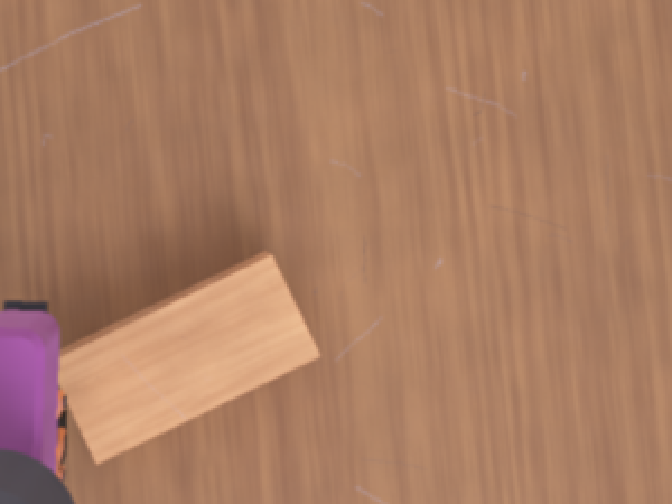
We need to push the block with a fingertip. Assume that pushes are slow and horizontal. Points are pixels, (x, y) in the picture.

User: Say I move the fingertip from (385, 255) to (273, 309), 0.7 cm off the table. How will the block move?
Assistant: It slides along with almost no turn.
